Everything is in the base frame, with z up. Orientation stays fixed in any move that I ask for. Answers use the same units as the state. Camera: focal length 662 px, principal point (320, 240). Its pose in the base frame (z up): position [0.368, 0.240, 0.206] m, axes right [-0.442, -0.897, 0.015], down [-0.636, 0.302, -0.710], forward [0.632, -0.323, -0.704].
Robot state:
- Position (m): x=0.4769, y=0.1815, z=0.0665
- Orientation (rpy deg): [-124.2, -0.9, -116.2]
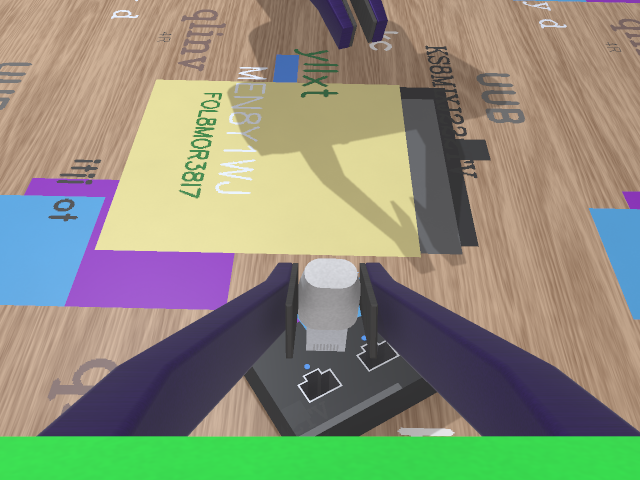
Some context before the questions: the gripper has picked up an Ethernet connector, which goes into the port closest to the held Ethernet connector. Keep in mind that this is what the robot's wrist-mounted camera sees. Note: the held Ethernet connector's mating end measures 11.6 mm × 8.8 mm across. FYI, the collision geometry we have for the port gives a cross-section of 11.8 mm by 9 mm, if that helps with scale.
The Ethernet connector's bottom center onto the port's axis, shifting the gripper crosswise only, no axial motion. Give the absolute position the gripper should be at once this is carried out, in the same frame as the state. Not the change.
x=0.4790, y=0.1819, z=0.0665

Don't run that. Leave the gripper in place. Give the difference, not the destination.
x=0.0000, y=0.0000, z=0.0000

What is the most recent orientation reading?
[-124.2, -0.9, -116.2]
